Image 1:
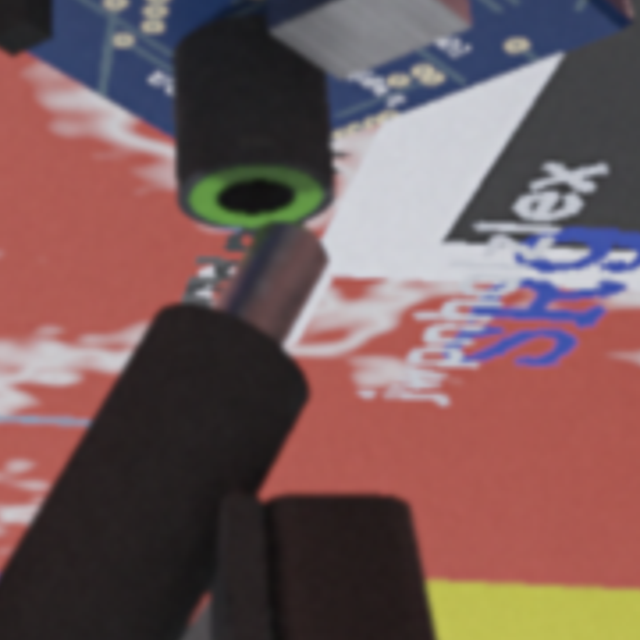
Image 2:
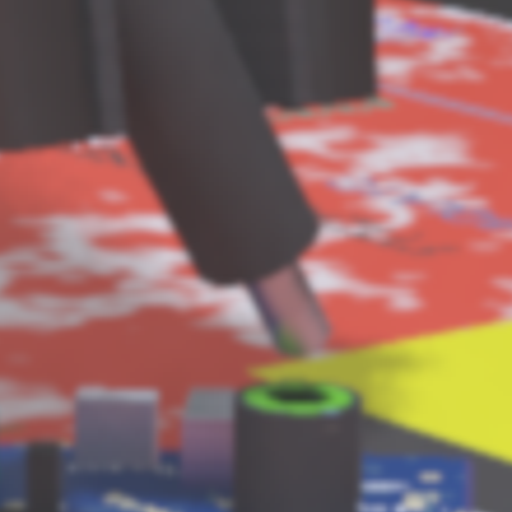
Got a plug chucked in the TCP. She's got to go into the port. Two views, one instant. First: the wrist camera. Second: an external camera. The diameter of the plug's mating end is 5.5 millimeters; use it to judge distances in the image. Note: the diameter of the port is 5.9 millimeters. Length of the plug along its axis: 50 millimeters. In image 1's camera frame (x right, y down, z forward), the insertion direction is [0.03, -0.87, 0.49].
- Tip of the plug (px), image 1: (298, 238)
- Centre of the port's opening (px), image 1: (255, 197)
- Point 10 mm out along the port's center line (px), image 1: (262, 324)
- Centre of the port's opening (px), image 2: (298, 397)
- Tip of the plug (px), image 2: (307, 344)
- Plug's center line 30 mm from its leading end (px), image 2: (167, 69)
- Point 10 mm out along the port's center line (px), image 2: (300, 289)
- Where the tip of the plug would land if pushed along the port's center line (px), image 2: (306, 388)
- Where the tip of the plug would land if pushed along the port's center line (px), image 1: (294, 187)

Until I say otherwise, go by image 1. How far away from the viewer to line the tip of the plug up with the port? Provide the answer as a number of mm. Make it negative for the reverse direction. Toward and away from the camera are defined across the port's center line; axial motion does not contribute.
1.2

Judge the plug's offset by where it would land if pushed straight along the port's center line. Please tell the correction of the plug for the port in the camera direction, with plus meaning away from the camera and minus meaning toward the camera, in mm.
+1.2 mm

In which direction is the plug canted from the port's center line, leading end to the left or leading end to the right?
Right

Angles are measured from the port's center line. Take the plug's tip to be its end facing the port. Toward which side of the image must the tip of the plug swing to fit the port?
Left

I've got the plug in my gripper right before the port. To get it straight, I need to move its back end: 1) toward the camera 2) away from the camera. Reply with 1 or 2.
2

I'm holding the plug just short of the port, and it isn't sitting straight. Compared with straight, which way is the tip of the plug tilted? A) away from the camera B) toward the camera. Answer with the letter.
A

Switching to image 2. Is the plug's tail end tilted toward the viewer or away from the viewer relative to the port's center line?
Toward

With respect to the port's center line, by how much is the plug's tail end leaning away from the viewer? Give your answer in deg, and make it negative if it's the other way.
-18
